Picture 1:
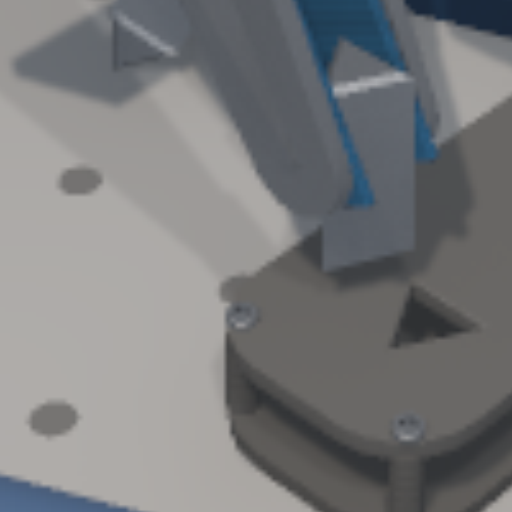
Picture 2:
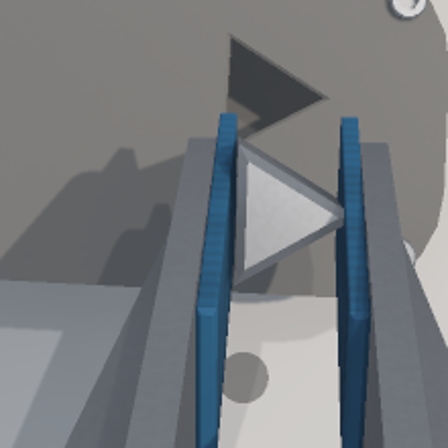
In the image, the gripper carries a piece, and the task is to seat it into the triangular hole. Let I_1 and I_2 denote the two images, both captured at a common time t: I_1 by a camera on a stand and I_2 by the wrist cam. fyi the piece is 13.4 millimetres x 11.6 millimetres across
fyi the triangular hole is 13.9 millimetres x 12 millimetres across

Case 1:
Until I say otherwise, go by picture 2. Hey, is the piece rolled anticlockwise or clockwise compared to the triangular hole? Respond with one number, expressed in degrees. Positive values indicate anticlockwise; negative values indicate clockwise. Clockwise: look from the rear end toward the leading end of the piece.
+1
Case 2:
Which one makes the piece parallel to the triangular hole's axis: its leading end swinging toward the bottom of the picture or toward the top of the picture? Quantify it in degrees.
0 degrees
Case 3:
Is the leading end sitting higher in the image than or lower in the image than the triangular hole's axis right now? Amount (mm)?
Lower, 11.7 mm
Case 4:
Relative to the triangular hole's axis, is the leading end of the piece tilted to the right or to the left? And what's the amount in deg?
Left, 2 degrees
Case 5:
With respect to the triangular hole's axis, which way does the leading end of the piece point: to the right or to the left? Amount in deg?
Left, 2 degrees
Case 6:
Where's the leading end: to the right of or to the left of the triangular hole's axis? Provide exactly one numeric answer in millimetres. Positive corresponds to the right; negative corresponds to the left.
+1.3
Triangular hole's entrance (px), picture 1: x=429, y=317
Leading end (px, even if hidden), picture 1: x=360, y=246
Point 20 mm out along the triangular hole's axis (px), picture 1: x=433, y=210
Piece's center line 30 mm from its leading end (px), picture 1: x=357, y=84
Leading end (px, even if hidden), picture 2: x=268, y=193
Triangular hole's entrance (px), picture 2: x=259, y=94
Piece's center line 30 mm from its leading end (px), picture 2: x=276, y=213
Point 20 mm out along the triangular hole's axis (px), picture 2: x=255, y=93
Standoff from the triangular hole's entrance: 7.3 mm
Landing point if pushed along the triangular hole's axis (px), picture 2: x=269, y=189
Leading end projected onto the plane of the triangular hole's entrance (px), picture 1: x=359, y=285
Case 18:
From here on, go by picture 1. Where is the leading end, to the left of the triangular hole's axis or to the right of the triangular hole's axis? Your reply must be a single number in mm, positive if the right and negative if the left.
-9.9
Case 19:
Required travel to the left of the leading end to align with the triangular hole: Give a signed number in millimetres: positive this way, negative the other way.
-9.9
